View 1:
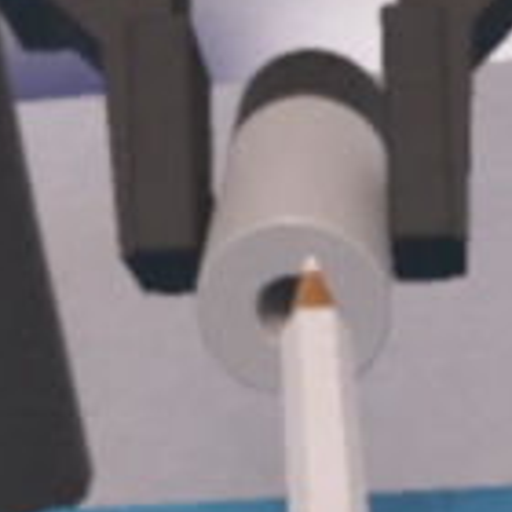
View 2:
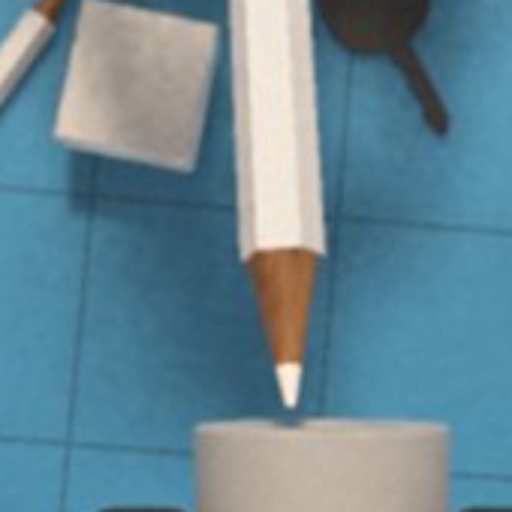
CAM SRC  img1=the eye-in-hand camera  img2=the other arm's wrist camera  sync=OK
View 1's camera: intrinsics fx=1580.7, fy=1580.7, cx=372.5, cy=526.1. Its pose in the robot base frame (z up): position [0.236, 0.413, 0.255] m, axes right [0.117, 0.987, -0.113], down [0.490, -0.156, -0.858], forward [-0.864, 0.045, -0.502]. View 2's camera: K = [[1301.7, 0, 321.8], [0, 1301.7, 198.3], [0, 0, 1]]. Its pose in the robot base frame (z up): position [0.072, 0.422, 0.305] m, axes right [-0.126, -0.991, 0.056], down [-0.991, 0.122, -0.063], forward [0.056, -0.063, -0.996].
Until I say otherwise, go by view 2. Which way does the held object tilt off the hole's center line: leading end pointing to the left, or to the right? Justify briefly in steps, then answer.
Leading end at (290, 405)
30 mm back along its center line: (273, 91)
If it were straight, that would be at (291, 68)
The difference has a component of 18.8 px to the left
At about 10.81 px/mm, that's 18.8 / 10.81 = 1.7 mm
Its rear end leans asin(1.7 / 30) = 3° that way, so its leading end points to the right
Answer: right

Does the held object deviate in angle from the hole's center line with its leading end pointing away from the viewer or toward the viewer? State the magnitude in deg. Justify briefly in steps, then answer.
If it were straight, the held object would be seen about 88° from end-on
It's seen about 100° from end-on
Its rear end leans 100 - 88 = 12° away from the viewer, so its leading end points toward the viewer
Answer: toward, 12°

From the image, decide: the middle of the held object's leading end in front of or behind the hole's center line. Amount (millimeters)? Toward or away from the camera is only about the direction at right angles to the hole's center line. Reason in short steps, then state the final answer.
View 2: leading end at (290, 405), hole at (322, 424)
View 1: leading end at (311, 259), hole at (293, 311)
Let g be the gap along the axis, d the offset away from view 2's camera, and s the offset to the right in view 2
s ≈ -2.9 mm
In view 2 it looks 1.7 mm out along the axis: 1.0 g + 0.05 d = 1.7
In view 1 it looks -6.2 mm out along the axis: 0.44 g + 0.88 d + 0.17 s = -6.2
Solving: g = 2.1 mm, d = -7.5 mm
Answer: in front, 7.5 mm
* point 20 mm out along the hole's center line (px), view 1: (285, 392)
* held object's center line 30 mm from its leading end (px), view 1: (322, 433)
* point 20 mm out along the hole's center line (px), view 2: (322, 210)
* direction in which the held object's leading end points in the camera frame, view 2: [0.06, 0.94, -0.33]
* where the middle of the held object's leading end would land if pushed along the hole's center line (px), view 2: (290, 429)
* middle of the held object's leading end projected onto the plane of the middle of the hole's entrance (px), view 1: (311, 252)

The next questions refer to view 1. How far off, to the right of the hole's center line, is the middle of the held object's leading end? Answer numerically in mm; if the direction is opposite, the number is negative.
+1.4
